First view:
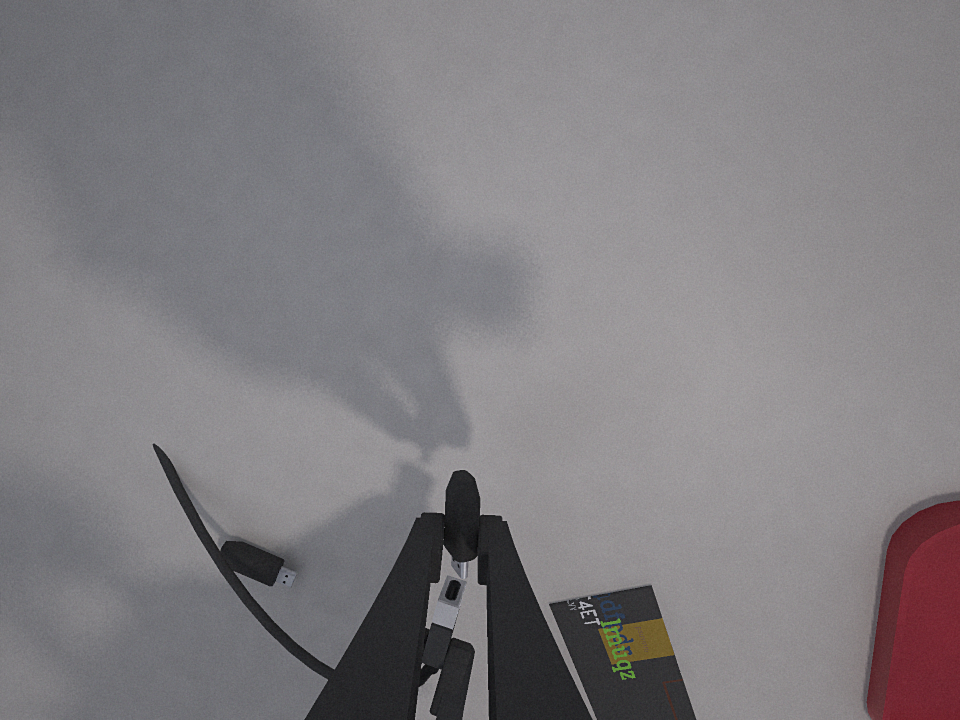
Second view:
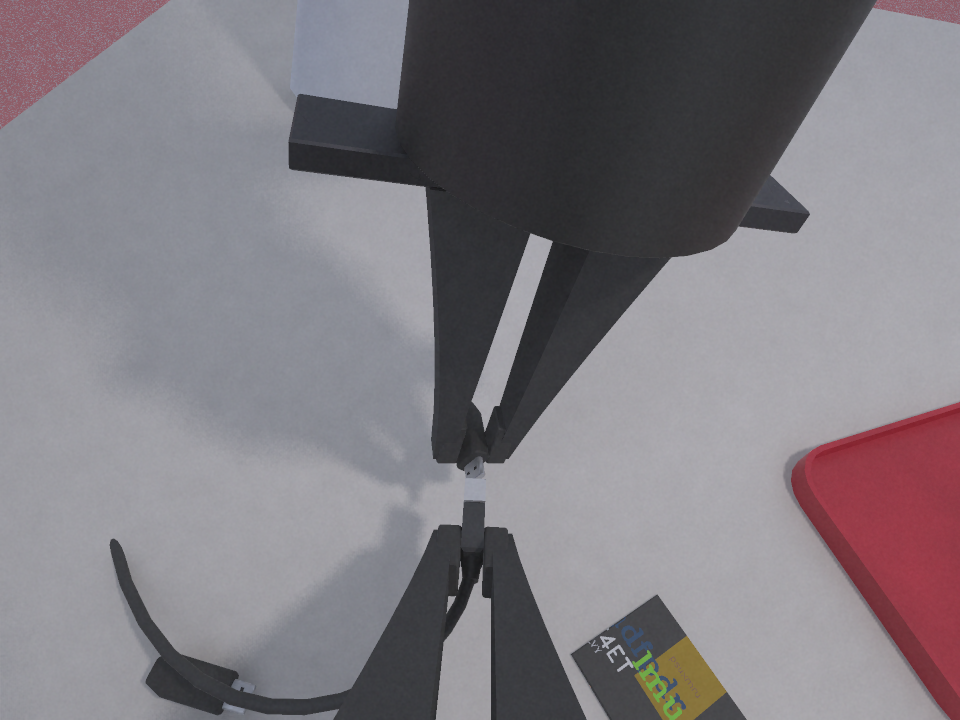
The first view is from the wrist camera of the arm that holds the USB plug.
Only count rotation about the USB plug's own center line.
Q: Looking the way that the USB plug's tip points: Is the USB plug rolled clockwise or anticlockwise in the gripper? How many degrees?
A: 28° anticlockwise
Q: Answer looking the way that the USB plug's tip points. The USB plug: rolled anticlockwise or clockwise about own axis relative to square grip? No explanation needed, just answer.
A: anticlockwise
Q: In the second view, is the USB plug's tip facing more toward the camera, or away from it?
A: toward
